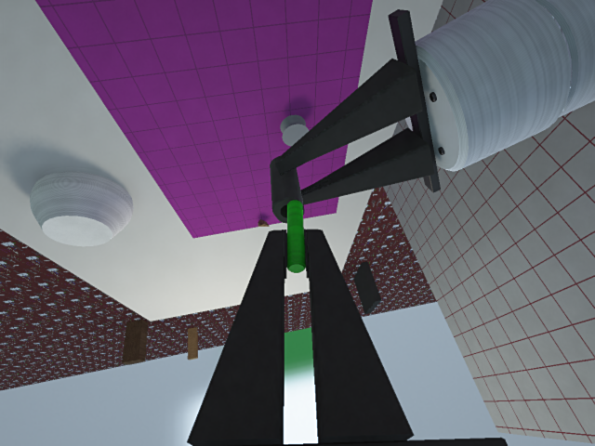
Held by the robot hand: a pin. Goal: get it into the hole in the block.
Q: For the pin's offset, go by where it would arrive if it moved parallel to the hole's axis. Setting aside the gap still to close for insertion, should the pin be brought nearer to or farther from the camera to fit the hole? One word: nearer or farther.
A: farther
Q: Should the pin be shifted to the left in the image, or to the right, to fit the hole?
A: It should be shifted to the left.
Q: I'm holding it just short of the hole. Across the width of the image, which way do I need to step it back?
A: To the left.
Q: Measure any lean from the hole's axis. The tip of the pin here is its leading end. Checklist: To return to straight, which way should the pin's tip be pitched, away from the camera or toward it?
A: The tip should be pitched 4° away from the camera.
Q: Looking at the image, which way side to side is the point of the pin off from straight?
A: Right
